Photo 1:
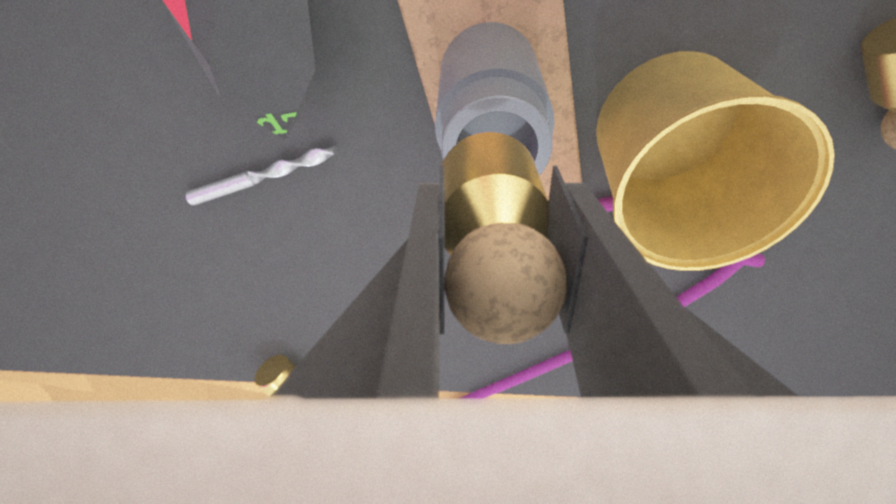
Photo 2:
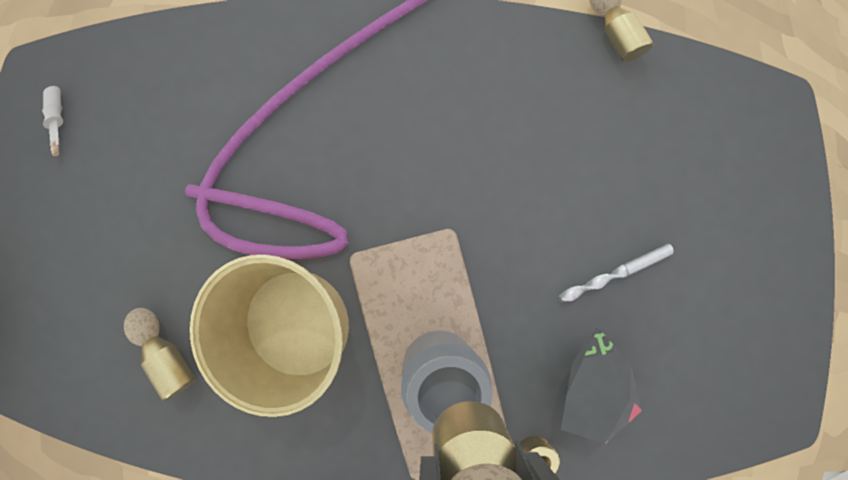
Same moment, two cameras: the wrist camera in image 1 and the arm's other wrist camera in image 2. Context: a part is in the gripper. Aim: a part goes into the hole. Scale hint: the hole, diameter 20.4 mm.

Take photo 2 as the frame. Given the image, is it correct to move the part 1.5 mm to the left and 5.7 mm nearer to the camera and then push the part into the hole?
Not yet. Swing the part's tail end 3 degrees to the right and 4 degrees nearer to the camera, pivoting on its leading end. Then make that move, and push it straight in.

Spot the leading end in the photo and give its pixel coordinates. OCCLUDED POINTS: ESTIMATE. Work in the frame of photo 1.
(487, 177)

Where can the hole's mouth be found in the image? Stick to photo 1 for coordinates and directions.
(496, 150)

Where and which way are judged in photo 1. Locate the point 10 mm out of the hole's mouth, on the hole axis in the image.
(498, 171)

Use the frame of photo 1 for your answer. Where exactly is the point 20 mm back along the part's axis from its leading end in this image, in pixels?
(495, 229)

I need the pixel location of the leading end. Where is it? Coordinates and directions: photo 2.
(468, 433)

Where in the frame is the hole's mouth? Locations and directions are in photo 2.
(449, 397)

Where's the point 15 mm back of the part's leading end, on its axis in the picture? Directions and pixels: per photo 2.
(474, 459)

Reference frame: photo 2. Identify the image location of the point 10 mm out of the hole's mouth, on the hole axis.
(452, 406)

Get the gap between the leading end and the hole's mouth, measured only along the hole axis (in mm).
20.7

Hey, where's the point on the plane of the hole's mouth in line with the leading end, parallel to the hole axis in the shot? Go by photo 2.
(460, 411)

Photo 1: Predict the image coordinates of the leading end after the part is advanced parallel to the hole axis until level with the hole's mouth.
(484, 131)
